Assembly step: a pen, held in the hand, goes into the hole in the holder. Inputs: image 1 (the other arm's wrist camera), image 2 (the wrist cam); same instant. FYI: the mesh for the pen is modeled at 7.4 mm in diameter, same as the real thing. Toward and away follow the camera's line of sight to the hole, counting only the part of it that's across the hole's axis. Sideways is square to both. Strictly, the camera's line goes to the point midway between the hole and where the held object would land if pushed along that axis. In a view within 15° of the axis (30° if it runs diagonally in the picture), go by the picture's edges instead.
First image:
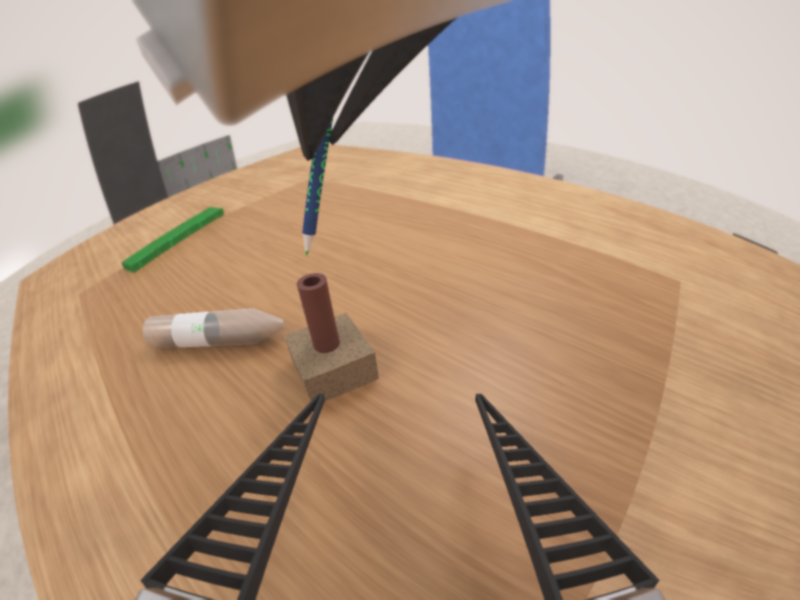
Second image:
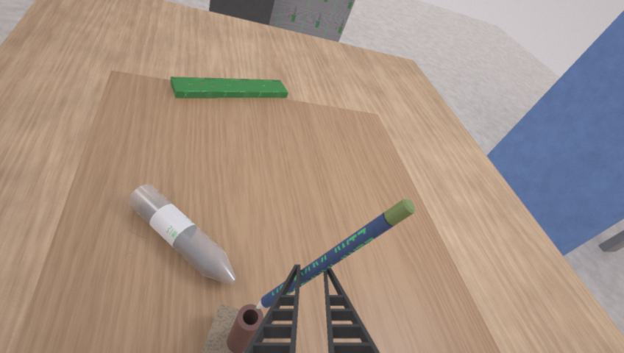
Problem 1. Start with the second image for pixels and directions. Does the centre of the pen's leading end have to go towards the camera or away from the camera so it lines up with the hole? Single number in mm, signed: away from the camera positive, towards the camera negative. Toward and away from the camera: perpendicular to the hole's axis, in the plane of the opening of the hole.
1.5
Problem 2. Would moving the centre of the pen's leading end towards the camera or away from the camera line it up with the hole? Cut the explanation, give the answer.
Away
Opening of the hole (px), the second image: (250, 317)
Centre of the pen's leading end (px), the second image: (255, 308)
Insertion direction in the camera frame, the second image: [-0.32, 0.67, 0.67]
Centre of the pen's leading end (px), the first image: (306, 255)
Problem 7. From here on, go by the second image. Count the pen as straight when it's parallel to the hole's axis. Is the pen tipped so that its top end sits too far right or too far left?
right
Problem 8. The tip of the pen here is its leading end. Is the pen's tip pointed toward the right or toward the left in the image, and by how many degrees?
Toward the left, 18°
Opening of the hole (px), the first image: (311, 281)
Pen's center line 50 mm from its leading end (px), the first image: (319, 160)
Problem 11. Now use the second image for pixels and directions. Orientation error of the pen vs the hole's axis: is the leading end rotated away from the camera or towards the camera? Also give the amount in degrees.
Towards, 8°
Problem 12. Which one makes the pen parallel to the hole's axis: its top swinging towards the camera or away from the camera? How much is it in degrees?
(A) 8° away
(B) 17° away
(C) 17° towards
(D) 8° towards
D
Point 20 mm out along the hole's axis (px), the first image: (304, 249)
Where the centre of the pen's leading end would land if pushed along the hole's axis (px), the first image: (312, 282)
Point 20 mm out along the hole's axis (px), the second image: (256, 304)
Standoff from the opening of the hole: 16.9 mm
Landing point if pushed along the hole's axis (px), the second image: (250, 319)
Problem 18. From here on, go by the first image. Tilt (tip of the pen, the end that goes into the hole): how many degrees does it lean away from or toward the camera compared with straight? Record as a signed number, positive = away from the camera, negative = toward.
-8°
